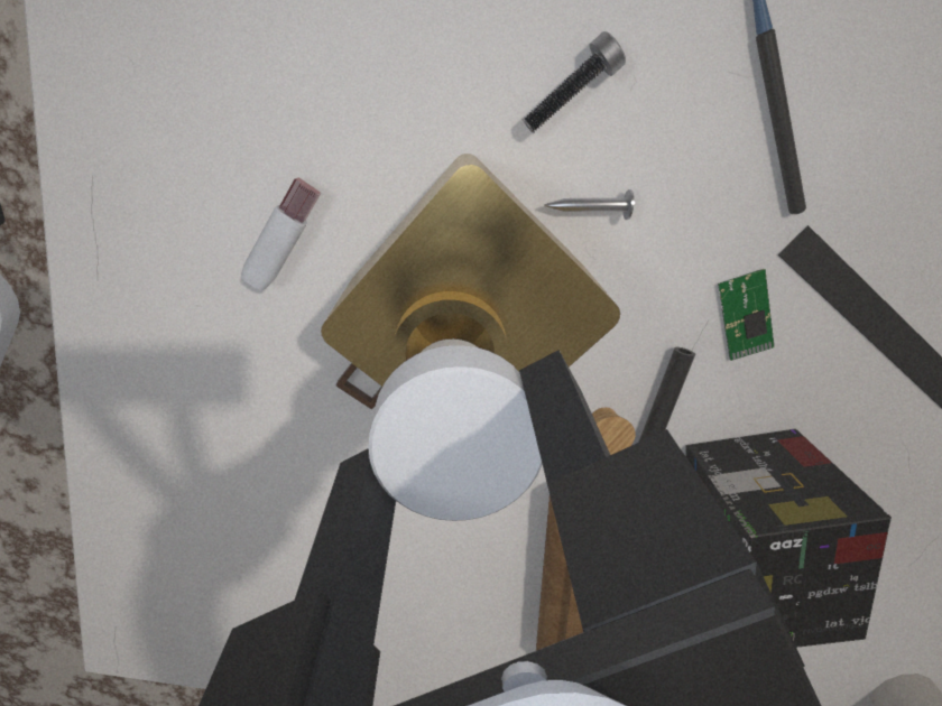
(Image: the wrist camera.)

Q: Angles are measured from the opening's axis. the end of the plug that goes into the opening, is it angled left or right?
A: left
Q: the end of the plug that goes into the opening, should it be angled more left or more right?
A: right
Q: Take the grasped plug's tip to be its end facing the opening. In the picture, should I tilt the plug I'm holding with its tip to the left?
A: No
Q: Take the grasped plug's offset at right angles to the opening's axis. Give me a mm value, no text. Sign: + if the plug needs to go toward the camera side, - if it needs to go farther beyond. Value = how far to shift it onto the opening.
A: -2
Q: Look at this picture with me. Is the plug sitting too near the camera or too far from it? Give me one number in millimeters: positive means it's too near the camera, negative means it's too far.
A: +2 mm
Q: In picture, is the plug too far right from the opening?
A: Yes
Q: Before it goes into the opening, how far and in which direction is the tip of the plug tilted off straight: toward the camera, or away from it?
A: 3° away from the camera
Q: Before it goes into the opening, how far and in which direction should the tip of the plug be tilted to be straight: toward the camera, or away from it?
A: 3° toward the camera
